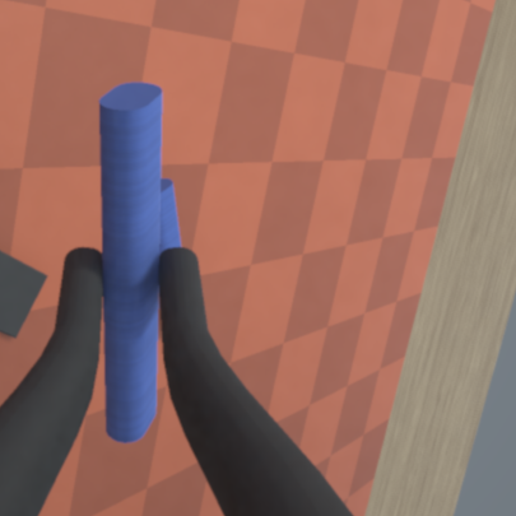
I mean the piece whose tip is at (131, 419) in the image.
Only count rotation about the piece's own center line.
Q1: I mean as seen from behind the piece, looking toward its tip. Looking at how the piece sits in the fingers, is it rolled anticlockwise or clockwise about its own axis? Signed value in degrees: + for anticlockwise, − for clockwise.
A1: -24
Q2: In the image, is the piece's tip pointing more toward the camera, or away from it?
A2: Away
